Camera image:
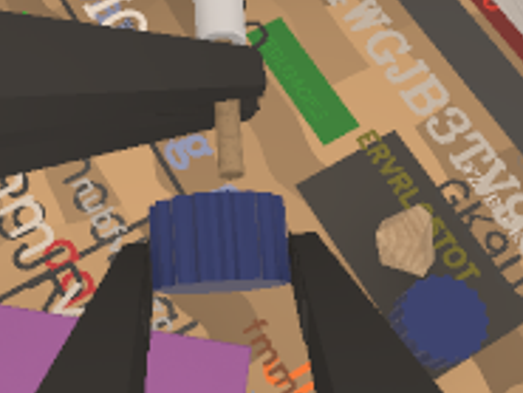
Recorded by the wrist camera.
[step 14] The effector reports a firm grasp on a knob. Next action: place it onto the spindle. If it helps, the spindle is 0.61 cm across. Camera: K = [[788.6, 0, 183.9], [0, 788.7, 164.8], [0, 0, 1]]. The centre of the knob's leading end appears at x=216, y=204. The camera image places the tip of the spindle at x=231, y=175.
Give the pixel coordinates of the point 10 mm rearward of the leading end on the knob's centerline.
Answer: x=219, y=246
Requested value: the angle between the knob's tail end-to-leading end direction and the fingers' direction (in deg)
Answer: 50
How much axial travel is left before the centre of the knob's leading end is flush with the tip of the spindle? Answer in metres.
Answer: 0.0075 m
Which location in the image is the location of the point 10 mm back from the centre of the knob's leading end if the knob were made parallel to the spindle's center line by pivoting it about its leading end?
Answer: x=218, y=245
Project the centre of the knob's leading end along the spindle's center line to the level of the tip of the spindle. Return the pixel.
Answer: x=214, y=175
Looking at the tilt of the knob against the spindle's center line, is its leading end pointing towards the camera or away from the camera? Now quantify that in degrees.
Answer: 9° towards
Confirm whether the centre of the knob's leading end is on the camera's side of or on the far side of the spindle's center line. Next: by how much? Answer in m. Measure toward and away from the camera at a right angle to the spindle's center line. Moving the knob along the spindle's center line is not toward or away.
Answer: 0.0008 m to the camera's side
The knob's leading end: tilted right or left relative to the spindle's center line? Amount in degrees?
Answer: 0°
